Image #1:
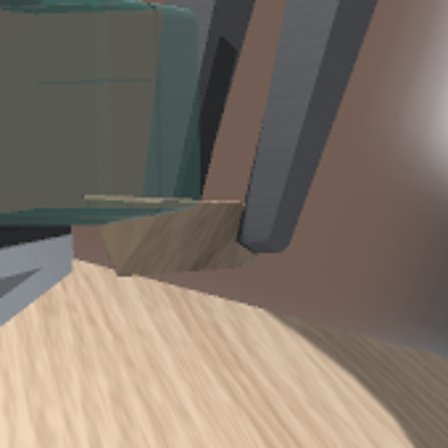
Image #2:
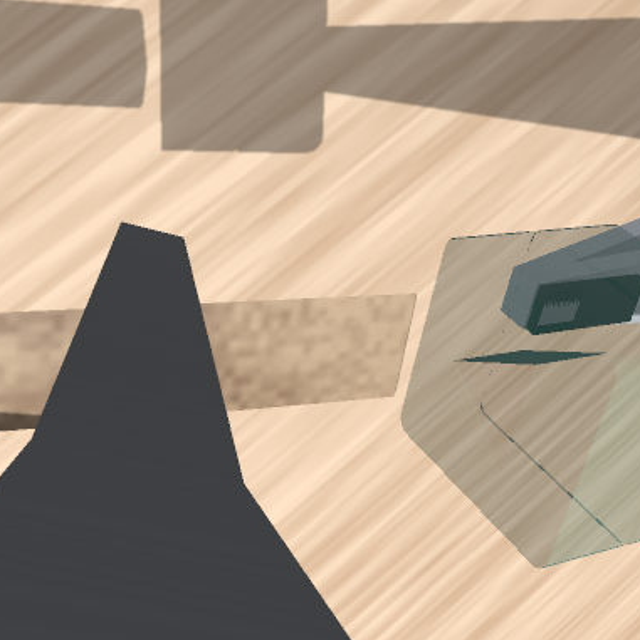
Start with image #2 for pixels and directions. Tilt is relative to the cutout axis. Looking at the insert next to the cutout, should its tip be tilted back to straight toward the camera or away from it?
Its tip should be tilted back away from the camera.
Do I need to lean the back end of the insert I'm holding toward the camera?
Yes.
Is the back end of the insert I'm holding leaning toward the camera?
No.
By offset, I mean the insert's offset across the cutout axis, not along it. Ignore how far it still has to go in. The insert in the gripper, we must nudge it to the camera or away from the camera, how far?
To the camera, 13.0 mm.
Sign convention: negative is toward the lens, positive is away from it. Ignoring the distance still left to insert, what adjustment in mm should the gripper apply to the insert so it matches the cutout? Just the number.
-13.0
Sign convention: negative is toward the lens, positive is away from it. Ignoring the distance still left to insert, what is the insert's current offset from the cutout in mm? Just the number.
13.0
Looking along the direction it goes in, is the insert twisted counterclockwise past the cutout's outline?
Yes.
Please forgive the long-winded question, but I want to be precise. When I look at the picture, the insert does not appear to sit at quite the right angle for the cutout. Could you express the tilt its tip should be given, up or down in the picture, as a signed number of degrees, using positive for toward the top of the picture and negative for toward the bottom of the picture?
+4°
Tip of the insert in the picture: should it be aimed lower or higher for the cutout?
higher
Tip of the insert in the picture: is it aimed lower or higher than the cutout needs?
lower
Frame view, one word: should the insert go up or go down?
down
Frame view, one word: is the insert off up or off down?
up
